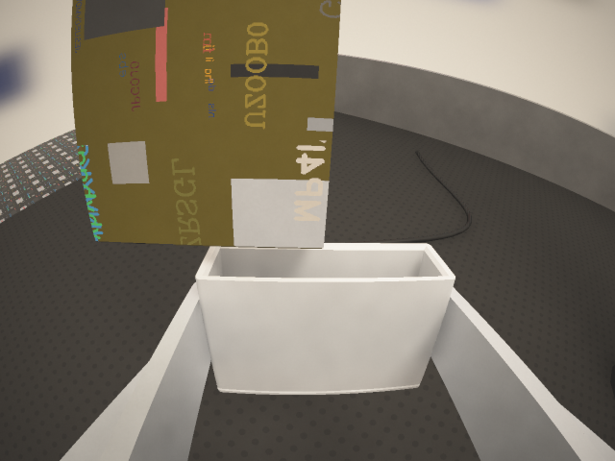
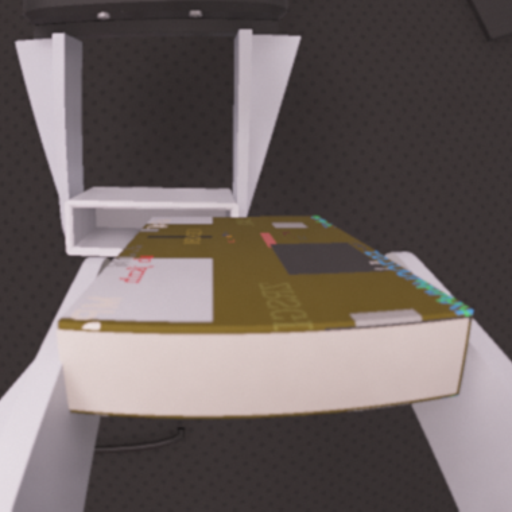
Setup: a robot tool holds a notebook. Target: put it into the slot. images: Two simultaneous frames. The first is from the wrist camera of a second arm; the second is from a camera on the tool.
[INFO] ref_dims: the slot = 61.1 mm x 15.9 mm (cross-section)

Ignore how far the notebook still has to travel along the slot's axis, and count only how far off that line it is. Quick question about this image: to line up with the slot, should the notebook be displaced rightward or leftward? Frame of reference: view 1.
It should be displaced rightward.
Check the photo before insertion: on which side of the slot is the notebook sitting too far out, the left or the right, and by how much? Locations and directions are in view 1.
The left, 32 mm
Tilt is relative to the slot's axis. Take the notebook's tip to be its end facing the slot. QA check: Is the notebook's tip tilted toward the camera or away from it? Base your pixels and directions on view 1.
The tip is tilted 2.6° away from the camera.
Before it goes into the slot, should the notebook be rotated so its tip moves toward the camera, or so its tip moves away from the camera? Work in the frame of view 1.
It should be rotated so its tip moves toward the camera.
